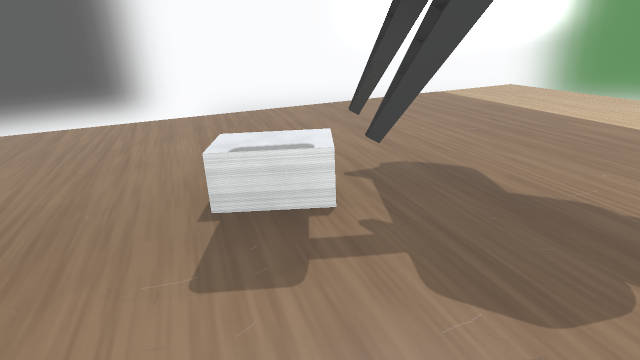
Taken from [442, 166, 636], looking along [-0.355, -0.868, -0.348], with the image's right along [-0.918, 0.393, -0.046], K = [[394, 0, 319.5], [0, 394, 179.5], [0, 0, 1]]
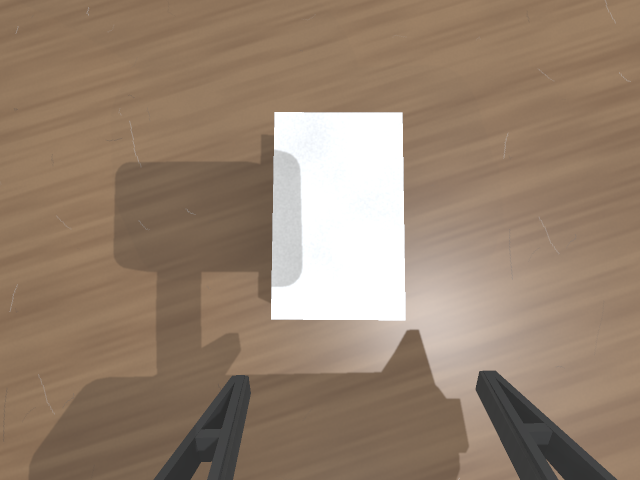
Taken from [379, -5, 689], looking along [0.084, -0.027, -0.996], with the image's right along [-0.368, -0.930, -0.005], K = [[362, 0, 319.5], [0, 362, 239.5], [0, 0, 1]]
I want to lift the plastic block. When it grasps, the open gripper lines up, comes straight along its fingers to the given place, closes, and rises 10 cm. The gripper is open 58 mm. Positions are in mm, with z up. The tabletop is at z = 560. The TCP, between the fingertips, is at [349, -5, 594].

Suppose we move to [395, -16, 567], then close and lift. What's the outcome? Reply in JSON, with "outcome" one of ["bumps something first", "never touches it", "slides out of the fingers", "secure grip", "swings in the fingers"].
{"outcome": "secure grip"}

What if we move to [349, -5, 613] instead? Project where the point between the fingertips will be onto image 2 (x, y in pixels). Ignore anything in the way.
[374, 412]

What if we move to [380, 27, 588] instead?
[210, 313]
